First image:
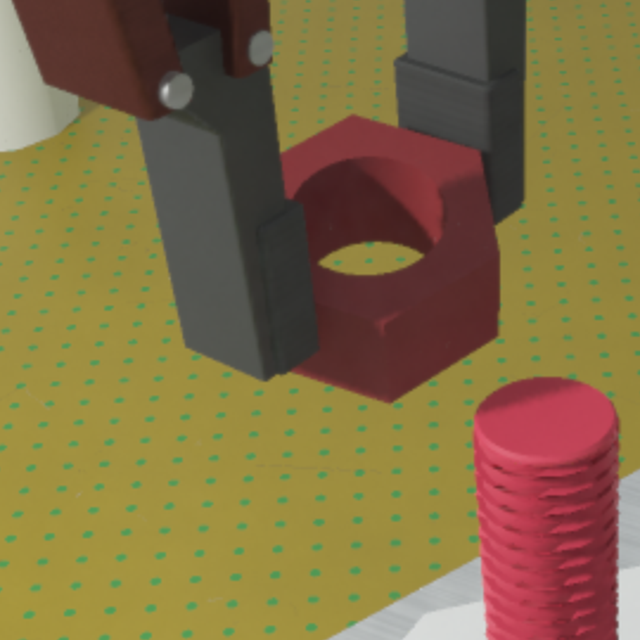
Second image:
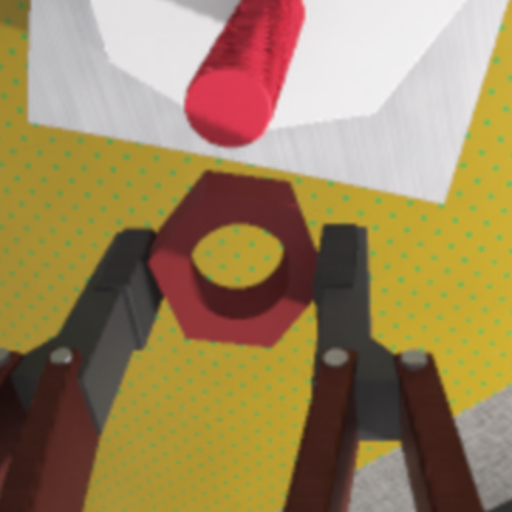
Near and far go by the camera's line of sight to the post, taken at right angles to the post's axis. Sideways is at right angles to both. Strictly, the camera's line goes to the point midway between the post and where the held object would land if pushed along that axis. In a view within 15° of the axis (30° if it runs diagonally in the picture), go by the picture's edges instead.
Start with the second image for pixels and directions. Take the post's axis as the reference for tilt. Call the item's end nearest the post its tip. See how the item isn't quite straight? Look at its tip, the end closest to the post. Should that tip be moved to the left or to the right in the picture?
Right

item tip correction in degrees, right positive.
6

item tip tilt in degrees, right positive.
-6

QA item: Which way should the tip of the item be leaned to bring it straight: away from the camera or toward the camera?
The tip should be leaned 17° toward the camera.

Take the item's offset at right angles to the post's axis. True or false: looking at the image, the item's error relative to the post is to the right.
True

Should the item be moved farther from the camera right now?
No
